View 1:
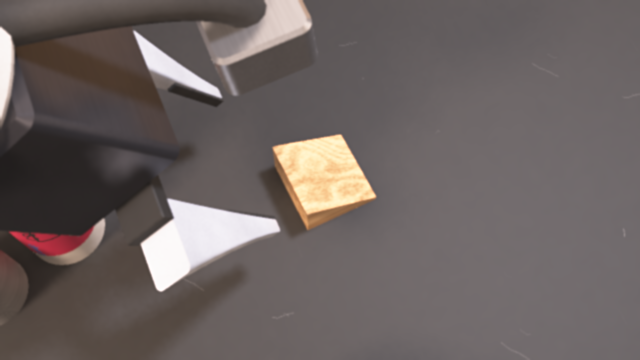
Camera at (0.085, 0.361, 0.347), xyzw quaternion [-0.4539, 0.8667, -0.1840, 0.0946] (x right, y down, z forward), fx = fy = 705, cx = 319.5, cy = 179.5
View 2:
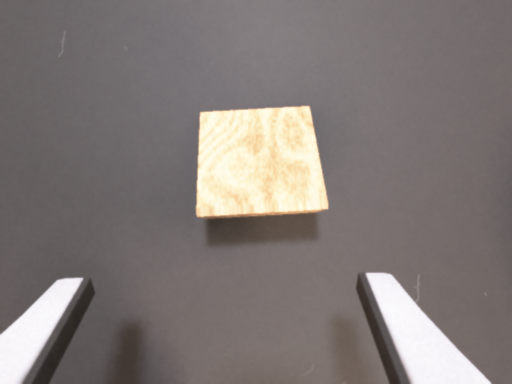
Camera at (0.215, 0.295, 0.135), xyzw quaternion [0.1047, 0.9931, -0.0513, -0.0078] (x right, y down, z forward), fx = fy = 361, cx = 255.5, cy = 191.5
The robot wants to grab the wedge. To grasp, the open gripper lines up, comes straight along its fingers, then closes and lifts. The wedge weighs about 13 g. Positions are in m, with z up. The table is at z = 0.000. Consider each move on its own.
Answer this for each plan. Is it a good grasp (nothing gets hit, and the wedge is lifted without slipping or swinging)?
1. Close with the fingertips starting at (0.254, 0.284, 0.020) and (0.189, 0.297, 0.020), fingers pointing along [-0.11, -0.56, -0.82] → No.
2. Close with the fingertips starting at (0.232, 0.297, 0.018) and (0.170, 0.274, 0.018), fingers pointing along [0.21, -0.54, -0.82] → No.
